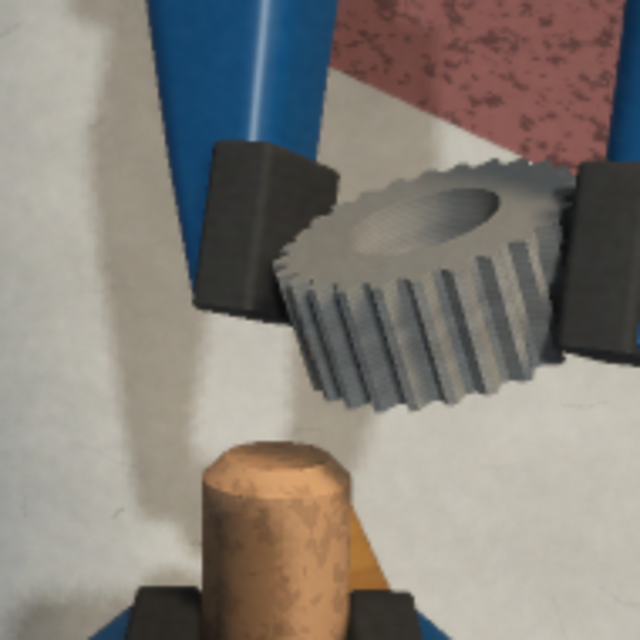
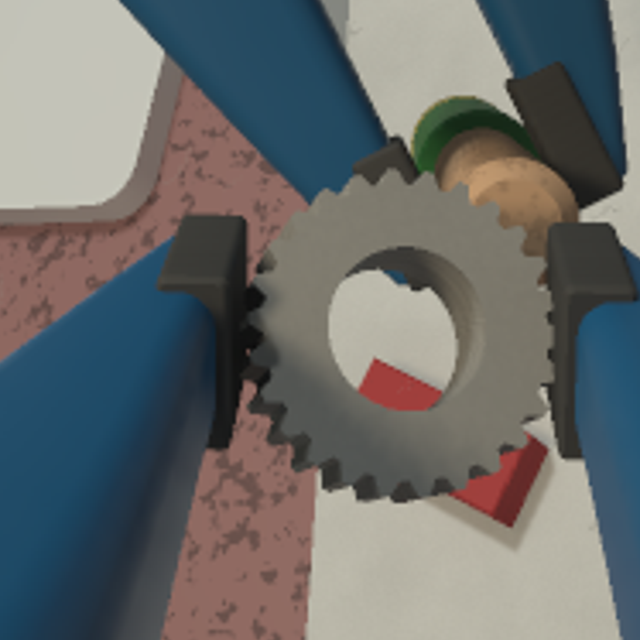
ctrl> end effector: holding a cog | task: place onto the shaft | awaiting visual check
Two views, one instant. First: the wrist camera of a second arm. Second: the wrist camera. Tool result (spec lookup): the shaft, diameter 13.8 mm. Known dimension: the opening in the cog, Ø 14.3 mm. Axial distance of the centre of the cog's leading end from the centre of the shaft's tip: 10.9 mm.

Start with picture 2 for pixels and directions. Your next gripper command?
Swing the cog's rear end 11° to the left and 18° toward the bottom of the picture, pivoting on its leading end. Move the cog 13.4 mm to the right and 9.9 mm toward the top of the picture. Then push it straight on.
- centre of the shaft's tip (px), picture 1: [277, 455]
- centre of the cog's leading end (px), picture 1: [456, 335]
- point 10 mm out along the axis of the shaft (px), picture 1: [279, 348]
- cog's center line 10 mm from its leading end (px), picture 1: [428, 237]
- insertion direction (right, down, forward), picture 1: [-0.01, 0.99, 0.17]
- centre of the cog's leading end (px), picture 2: [383, 345]
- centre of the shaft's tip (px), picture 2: [515, 227]
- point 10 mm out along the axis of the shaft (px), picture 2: [522, 238]
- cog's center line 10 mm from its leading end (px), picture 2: [404, 330]
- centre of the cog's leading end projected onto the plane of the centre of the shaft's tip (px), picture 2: [384, 325]
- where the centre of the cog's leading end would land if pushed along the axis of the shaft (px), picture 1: [452, 449]

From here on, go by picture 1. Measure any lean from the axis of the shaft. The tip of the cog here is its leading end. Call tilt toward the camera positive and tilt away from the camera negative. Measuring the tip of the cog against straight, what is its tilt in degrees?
-12°

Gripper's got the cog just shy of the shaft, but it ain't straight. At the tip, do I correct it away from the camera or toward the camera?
Toward
